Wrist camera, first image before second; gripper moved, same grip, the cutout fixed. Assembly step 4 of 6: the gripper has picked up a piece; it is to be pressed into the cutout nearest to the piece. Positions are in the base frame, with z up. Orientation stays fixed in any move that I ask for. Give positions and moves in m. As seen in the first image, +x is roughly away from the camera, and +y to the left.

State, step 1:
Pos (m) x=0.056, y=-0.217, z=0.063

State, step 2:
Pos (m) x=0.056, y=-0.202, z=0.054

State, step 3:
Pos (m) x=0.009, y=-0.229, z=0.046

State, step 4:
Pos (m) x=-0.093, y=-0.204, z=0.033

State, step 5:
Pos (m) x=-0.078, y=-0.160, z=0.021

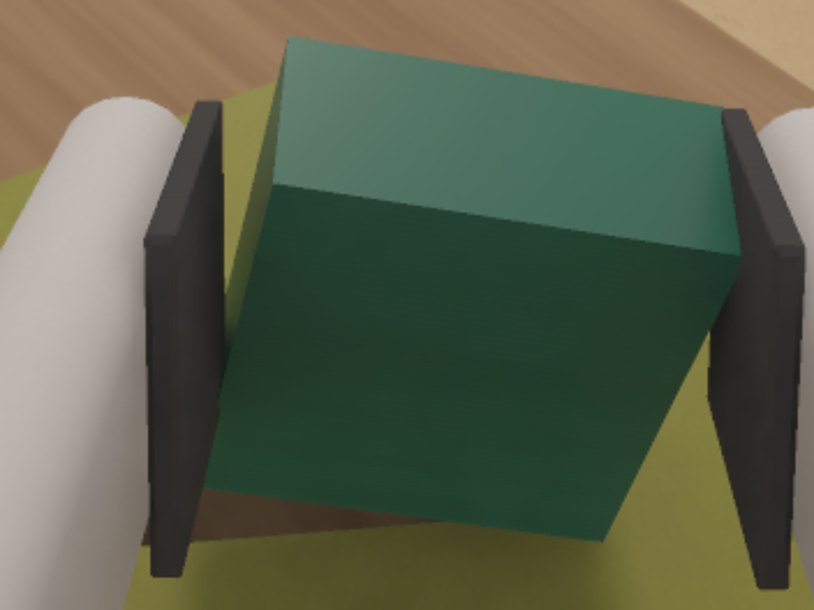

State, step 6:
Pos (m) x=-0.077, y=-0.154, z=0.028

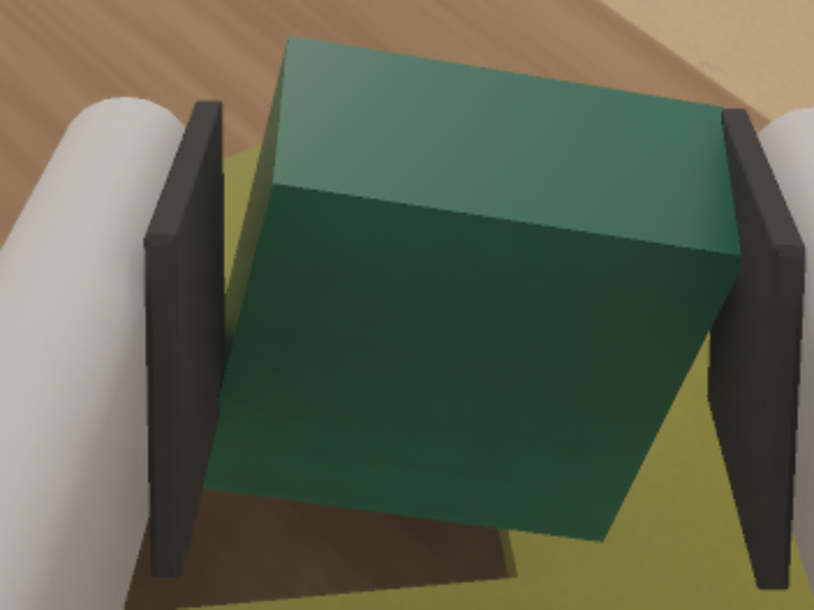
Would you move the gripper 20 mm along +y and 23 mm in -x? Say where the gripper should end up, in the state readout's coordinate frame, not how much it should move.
x=-0.100, y=-0.134, z=0.028
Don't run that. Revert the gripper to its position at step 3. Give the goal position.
x=0.009, y=-0.229, z=0.046
